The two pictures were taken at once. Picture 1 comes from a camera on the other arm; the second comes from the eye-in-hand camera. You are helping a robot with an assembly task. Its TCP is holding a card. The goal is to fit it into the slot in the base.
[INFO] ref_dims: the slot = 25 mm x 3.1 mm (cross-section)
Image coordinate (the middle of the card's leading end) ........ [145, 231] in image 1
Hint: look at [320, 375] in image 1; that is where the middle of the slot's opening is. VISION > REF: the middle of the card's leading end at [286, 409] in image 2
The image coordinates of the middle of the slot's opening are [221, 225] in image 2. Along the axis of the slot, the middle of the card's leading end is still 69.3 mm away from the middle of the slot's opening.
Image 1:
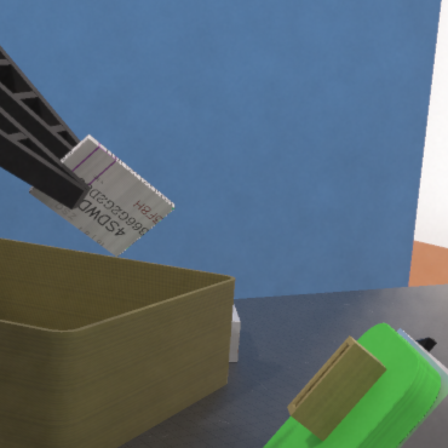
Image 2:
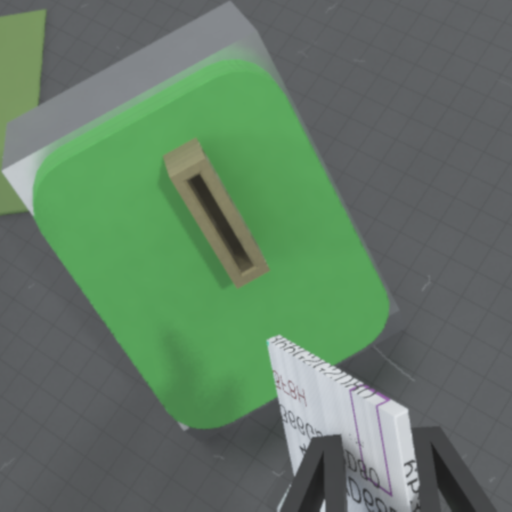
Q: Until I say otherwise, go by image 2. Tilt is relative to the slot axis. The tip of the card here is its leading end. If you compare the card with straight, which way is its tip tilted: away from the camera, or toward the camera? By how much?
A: Away from the camera, 4 degrees
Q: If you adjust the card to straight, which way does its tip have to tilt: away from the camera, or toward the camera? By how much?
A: Toward the camera, 4 degrees
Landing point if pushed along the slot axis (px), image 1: [320, 373]
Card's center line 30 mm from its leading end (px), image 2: [405, 492]
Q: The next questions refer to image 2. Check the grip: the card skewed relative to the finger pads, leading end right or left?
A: Left
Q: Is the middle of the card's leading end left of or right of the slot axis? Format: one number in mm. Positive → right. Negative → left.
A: -1.4
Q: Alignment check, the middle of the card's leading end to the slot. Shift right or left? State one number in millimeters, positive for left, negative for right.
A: -1.4
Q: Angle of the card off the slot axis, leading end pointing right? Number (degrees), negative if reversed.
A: -19
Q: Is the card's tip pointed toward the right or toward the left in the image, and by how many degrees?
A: Toward the left, 19°
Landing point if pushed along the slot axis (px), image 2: [215, 227]
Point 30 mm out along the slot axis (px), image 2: [247, 288]
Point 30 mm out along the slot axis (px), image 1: [247, 316]
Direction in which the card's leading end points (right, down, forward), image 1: [0.62, 0.53, 0.58]
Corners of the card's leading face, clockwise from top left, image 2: [266, 339], [278, 334], [306, 474], [294, 480]
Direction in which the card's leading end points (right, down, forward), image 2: [-0.51, -0.20, 0.83]
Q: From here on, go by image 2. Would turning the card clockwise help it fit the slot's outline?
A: No.
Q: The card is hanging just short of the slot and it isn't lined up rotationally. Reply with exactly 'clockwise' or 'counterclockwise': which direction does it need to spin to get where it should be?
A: counterclockwise
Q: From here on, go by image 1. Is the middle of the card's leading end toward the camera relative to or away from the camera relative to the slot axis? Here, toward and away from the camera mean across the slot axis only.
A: Away
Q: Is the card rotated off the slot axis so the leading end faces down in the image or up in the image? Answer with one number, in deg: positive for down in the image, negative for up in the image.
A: -1
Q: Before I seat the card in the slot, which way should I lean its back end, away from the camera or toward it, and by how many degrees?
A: Away from the camera, by 20 degrees.
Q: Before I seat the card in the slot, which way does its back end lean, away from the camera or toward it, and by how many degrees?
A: Toward the camera, by 20 degrees.
